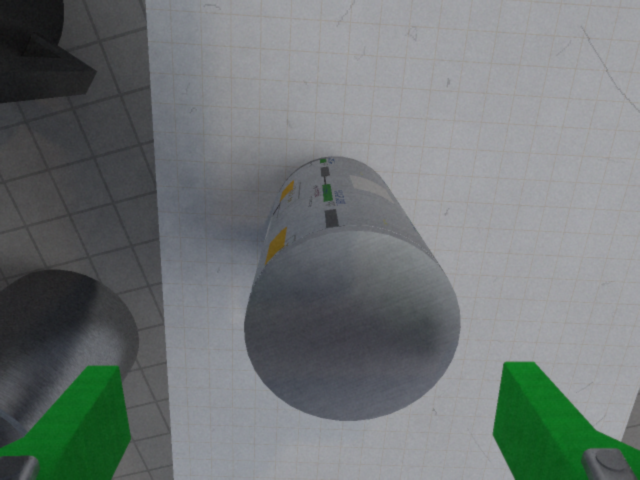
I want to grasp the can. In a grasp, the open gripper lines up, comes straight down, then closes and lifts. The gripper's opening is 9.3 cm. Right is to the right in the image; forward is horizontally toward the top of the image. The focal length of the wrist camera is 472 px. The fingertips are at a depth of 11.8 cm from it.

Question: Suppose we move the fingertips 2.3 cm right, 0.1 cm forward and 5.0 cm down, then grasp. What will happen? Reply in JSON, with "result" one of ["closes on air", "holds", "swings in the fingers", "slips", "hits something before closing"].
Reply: {"result": "holds"}

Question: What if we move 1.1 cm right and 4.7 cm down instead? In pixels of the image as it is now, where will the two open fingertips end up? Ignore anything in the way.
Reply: [208, 311] and [478, 309]

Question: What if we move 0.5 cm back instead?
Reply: [128, 420] and [495, 416]
